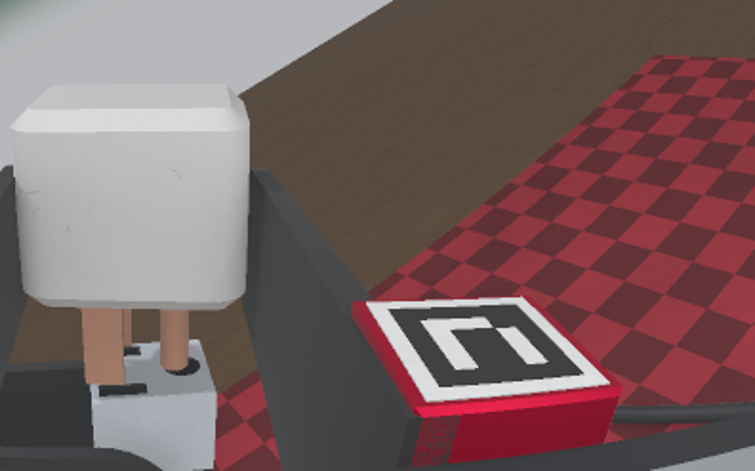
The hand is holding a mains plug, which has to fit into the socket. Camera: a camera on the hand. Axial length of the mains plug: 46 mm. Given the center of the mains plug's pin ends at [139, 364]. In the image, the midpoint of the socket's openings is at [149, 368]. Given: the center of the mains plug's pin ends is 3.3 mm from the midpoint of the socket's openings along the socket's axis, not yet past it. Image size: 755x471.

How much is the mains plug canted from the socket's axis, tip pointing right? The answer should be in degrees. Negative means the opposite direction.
0
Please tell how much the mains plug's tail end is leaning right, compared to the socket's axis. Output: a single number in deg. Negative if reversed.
0
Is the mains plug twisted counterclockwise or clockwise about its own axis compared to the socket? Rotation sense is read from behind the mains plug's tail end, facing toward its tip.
clockwise
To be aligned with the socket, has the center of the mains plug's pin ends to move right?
yes
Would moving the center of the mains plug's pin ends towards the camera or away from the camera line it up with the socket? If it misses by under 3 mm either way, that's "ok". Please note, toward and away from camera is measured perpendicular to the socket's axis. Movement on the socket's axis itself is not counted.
away
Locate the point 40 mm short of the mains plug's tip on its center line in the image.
[134, 136]
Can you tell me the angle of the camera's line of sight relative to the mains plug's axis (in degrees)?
59 deg
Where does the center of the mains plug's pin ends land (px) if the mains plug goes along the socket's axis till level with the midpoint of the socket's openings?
[140, 380]
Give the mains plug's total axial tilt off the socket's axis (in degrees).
1 deg
